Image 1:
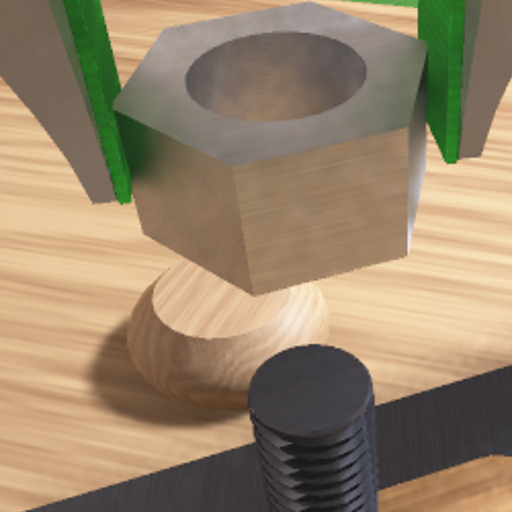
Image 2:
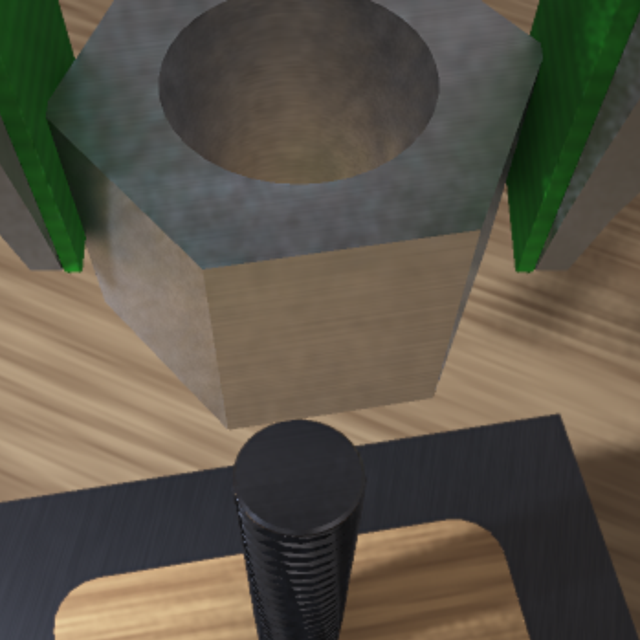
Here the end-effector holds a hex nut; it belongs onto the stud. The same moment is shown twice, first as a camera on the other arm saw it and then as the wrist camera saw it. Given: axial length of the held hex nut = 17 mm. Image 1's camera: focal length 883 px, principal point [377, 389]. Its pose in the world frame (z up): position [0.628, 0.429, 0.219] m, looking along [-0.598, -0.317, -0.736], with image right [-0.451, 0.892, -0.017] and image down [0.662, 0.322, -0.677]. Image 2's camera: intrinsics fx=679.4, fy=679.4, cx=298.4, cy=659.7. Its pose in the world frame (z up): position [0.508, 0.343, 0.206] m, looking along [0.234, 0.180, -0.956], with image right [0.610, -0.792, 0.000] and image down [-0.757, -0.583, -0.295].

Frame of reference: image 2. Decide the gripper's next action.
It's lined up and straight, so push it straight on.
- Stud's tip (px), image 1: [310, 385]
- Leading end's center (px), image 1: [290, 201]
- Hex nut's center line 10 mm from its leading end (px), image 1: [282, 129]
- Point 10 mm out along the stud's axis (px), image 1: [305, 338]
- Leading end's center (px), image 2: [298, 276]
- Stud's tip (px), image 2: [298, 473]
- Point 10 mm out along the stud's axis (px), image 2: [298, 430]
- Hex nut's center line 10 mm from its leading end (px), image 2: [298, 174]
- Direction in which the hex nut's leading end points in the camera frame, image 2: [0.00, 0.30, 0.96]
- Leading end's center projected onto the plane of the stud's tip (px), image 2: [298, 473]
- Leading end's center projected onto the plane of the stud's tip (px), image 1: [310, 385]
